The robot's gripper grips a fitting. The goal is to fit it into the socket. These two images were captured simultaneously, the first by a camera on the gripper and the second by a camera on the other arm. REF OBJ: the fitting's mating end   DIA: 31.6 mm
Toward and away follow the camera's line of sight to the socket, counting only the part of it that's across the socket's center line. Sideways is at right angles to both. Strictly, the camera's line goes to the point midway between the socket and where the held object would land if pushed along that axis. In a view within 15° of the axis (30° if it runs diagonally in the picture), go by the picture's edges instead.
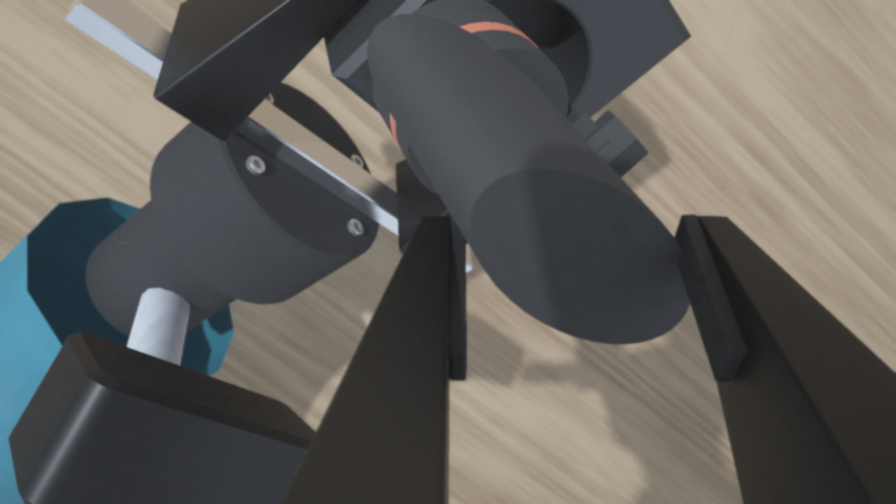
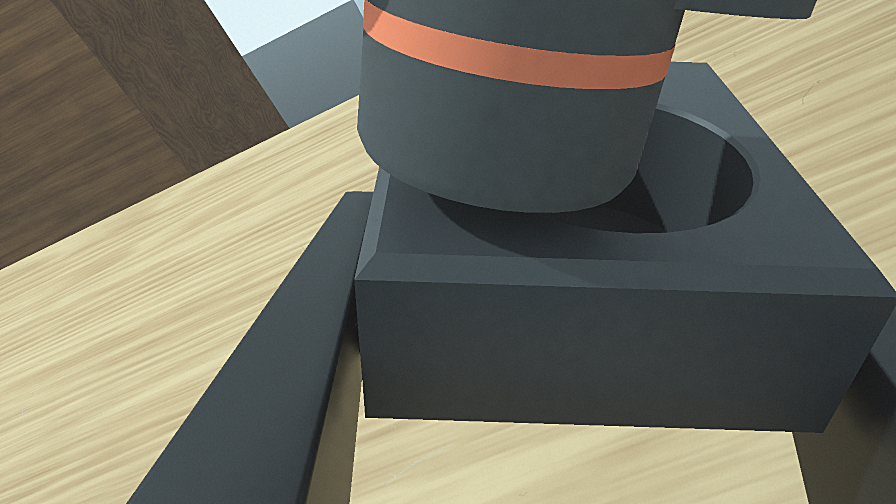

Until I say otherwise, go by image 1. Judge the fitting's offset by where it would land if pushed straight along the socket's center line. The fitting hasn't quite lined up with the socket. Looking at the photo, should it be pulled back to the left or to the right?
It should be pulled back to the right.

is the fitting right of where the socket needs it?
no

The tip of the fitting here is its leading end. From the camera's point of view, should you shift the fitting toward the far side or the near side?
The far side

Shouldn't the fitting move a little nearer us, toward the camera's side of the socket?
No

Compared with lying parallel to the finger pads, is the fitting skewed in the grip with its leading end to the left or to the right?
Left

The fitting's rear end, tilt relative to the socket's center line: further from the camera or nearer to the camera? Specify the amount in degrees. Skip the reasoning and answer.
Further, 4.3 degrees

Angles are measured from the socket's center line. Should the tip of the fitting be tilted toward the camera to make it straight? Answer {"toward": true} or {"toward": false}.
{"toward": false}

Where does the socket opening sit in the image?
[511, 79]

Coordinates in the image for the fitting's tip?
[445, 70]

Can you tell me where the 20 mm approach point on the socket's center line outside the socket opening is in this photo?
[541, 131]

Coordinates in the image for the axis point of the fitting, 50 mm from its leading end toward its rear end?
[566, 230]

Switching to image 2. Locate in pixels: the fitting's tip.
[494, 151]

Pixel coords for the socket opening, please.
[604, 149]

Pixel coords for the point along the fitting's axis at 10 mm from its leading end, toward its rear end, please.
[510, 64]

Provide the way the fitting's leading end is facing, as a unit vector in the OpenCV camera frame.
[-0.13, 0.86, 0.50]

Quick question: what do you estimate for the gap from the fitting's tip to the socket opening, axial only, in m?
0.0033 m

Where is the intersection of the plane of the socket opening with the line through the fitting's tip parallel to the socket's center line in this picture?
[492, 176]

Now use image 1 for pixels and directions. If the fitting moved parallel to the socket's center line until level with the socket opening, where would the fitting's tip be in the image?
[441, 62]

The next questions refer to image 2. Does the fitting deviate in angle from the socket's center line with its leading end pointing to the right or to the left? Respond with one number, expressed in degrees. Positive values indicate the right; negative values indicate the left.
-4.9
